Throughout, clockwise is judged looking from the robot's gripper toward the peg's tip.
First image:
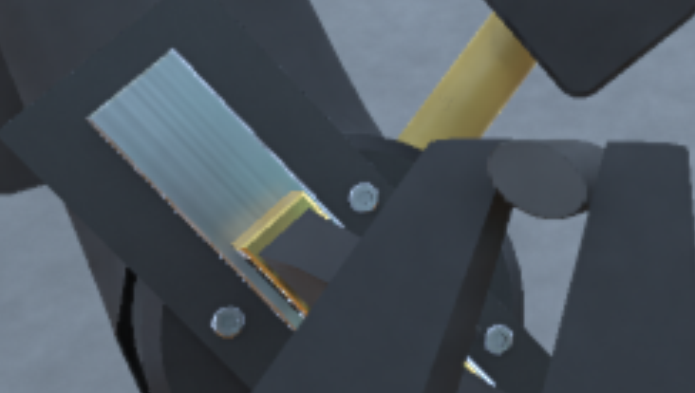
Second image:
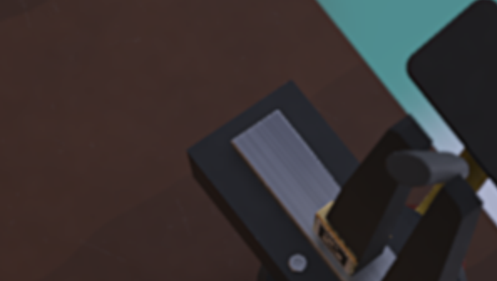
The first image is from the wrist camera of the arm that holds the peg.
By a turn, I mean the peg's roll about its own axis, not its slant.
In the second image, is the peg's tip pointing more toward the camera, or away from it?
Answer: Toward
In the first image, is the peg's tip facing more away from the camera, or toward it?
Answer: Away
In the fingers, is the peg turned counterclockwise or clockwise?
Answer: Clockwise
